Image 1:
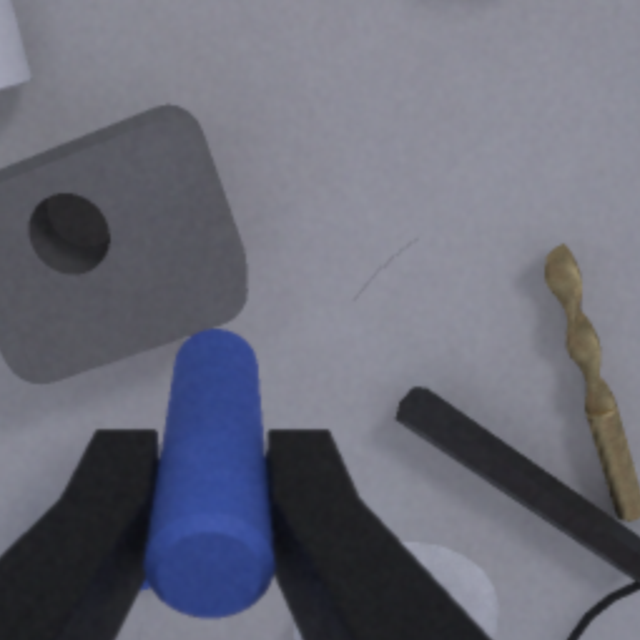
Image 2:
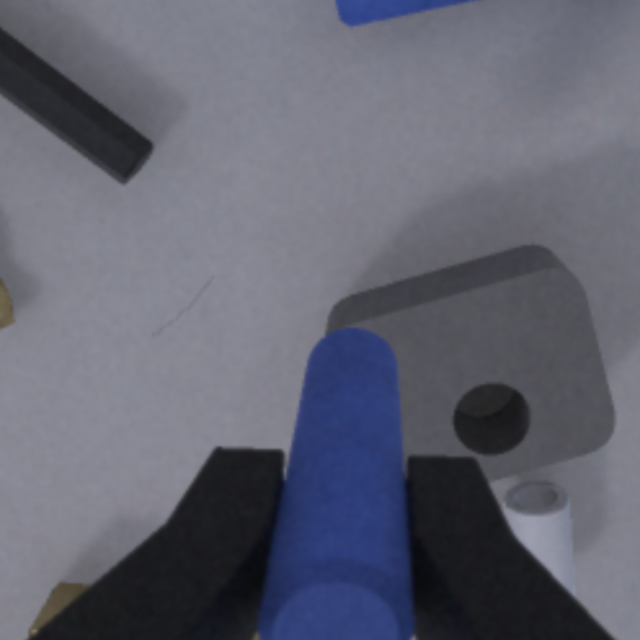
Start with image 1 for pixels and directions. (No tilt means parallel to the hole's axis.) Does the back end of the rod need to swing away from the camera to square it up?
Yes
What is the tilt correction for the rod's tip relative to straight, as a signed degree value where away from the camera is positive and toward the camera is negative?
-2°
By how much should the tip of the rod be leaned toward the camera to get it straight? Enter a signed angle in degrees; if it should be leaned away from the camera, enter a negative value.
2°
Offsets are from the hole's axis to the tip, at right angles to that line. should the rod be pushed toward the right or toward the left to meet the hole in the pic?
toward the left
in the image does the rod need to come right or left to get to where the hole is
left
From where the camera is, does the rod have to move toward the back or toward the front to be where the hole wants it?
front
